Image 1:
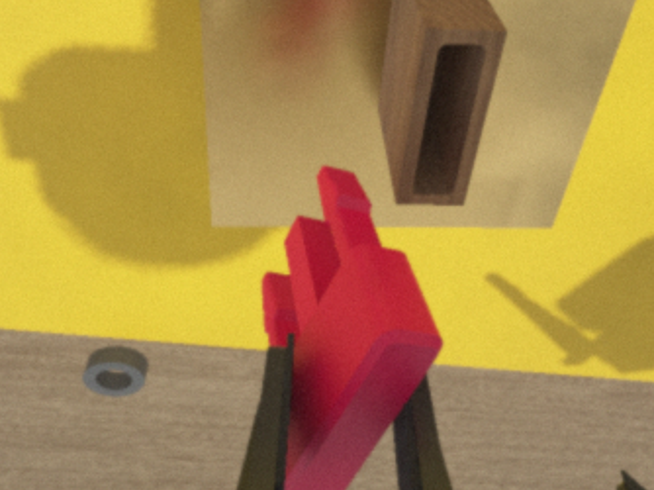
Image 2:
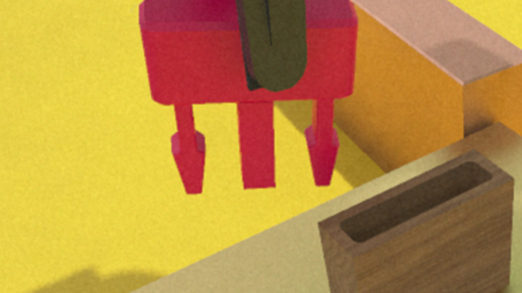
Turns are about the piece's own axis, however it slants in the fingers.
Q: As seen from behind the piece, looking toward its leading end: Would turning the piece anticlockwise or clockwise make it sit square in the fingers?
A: Anticlockwise
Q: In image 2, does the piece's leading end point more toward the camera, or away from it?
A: Away
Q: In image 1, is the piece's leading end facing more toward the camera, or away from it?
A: Away
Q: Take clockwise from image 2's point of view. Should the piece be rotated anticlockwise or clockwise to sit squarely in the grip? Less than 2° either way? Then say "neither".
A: Anticlockwise
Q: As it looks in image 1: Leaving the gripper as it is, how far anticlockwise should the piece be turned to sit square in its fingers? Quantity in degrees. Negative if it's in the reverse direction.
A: 22
